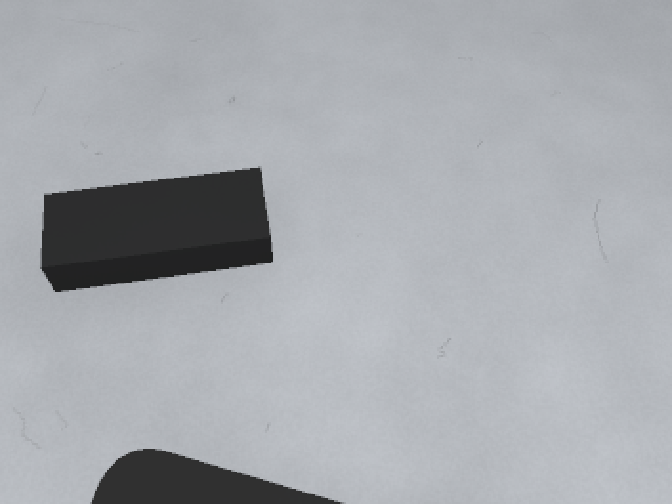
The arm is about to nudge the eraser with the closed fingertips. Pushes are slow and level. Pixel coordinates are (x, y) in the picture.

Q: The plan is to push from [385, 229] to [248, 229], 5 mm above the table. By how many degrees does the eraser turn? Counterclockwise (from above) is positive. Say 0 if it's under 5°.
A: 0
